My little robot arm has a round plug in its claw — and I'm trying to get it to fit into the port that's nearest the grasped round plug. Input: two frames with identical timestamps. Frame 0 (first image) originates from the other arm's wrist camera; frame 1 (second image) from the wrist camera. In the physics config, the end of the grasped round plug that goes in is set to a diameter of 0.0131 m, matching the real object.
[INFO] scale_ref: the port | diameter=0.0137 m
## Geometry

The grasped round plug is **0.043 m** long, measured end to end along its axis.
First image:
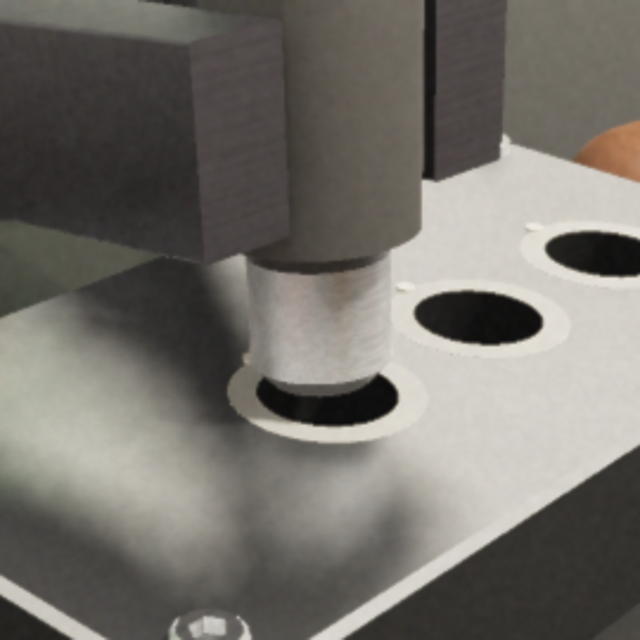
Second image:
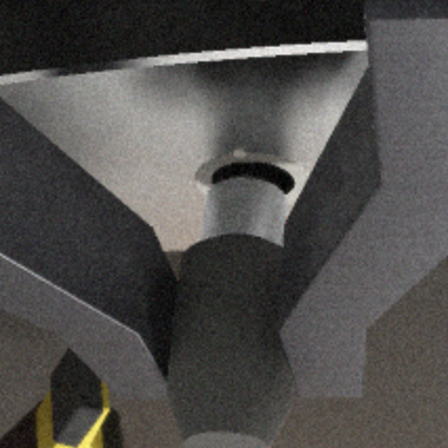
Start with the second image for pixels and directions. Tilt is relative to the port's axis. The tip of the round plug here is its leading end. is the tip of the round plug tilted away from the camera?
yes

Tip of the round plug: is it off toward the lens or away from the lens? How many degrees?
Away from the lens, 6°

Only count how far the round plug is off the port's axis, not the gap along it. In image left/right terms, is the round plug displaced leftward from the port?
Yes
